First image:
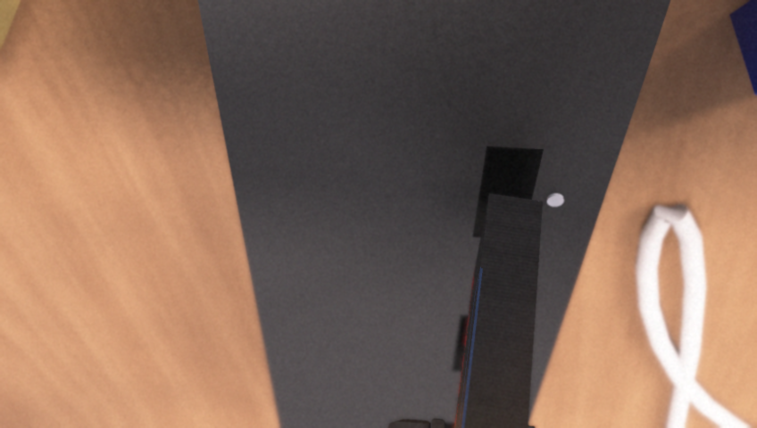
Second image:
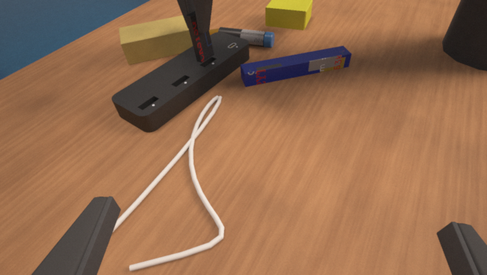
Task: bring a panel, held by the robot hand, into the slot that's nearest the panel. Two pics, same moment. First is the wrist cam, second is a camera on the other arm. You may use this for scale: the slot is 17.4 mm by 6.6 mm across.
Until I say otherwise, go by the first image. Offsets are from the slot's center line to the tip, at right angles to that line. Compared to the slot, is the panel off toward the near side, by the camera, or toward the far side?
Toward the far side, 2.4 mm.
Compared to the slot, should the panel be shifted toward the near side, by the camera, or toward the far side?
Toward the near side, 2.4 mm.
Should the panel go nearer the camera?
Yes
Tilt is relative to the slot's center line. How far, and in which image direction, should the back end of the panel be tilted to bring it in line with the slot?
6° to the right
